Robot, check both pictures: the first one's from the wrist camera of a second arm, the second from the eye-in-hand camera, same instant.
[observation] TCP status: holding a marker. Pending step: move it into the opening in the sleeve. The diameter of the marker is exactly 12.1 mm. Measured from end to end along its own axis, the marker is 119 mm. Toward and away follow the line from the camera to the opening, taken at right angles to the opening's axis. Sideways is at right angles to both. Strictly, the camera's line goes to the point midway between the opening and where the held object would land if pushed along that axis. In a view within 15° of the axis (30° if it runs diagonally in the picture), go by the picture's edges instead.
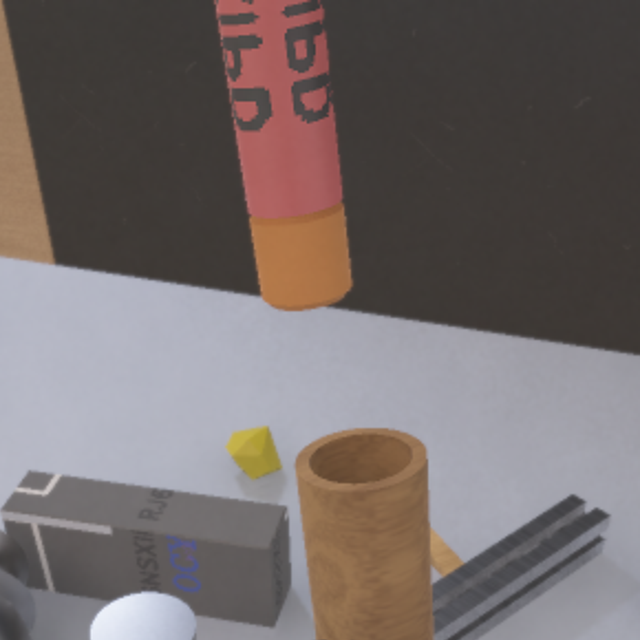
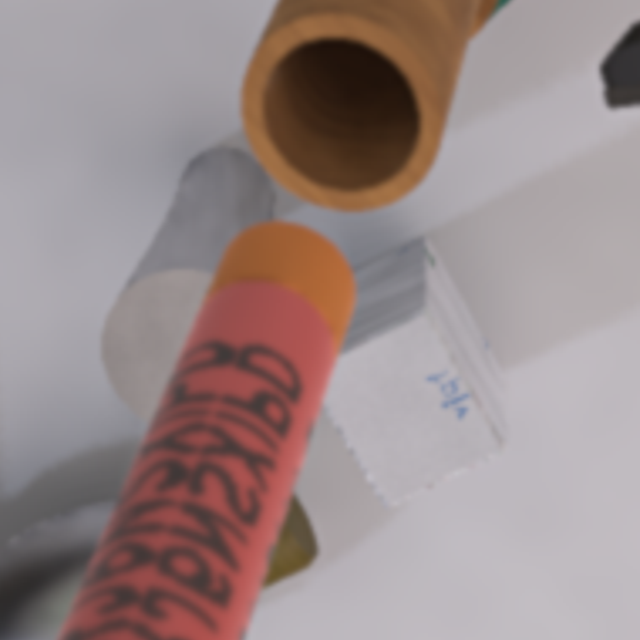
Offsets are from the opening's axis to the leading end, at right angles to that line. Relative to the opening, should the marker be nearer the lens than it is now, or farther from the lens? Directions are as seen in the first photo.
Nearer
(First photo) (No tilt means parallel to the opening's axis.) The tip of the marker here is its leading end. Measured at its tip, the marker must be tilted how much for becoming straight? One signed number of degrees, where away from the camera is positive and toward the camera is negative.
+2°
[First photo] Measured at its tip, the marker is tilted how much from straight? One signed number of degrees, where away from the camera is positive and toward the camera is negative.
-2°
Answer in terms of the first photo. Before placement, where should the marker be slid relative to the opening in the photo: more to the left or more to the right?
It should be slid more to the right.
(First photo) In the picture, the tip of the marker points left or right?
right
